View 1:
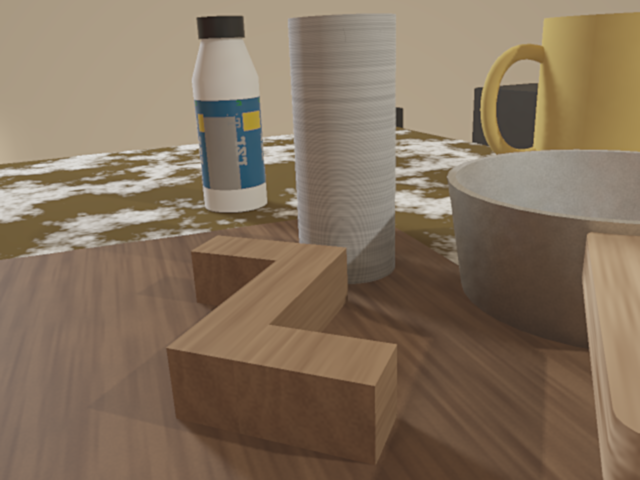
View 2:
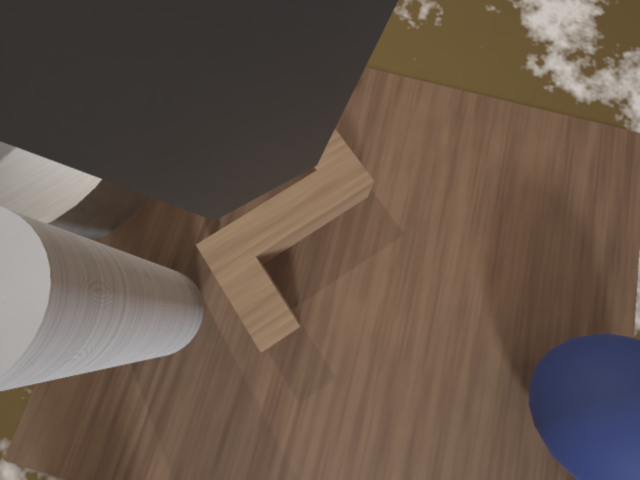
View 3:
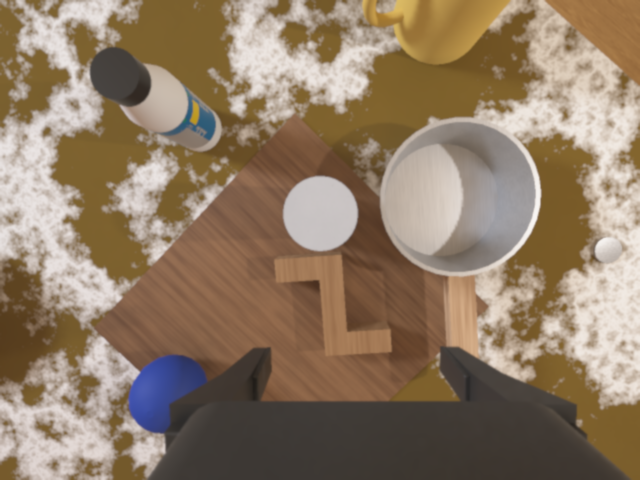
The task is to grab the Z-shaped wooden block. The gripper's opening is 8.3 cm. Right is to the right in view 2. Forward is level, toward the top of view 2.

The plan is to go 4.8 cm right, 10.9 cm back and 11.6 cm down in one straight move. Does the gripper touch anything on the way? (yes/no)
no
